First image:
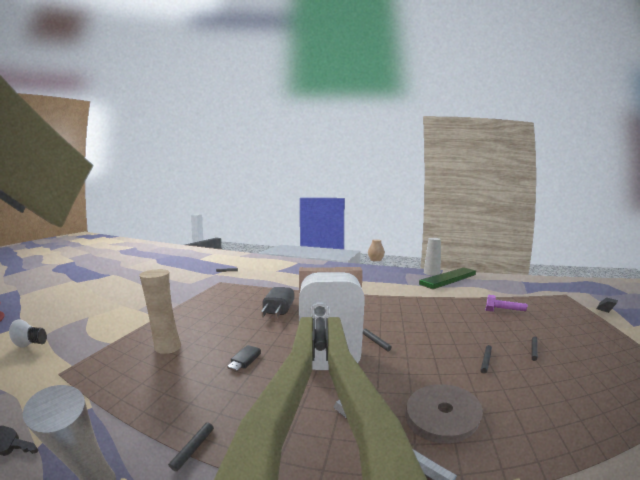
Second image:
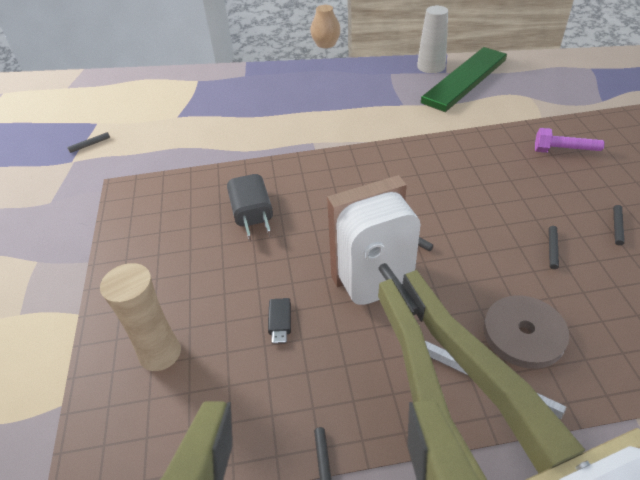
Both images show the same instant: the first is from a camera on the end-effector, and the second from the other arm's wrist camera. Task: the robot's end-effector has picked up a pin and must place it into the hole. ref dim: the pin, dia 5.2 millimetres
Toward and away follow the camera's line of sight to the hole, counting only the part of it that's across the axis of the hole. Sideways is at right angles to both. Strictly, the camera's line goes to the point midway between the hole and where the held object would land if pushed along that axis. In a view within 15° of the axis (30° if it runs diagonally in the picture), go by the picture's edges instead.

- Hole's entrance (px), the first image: (320, 311)
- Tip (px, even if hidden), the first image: (320, 321)
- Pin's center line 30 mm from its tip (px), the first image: (320, 343)
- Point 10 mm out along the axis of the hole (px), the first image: (320, 319)
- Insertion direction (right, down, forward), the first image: [0.00, -0.15, 0.99]
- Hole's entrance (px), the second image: (375, 252)
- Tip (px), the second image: (382, 266)
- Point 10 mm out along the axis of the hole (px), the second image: (383, 266)
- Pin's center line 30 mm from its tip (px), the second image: (412, 307)
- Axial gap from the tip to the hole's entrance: 8.5 mm
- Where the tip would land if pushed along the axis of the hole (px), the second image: (375, 255)
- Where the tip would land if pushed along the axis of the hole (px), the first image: (320, 314)
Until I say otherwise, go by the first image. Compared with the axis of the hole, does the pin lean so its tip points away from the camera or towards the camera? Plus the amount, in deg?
Away, 6°
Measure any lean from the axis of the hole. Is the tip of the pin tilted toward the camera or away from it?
away
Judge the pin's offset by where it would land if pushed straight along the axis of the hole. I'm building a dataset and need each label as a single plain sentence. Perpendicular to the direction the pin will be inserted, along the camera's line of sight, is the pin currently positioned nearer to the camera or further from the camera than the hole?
It is positioned further from the camera.
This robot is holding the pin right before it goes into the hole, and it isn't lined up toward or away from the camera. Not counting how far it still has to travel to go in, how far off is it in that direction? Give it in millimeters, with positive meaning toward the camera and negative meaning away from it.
-1.9 mm
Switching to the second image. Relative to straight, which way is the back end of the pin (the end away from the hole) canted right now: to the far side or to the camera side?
Camera side
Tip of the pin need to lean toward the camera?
Yes
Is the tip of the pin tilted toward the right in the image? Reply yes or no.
no
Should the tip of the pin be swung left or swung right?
It should be swung right.
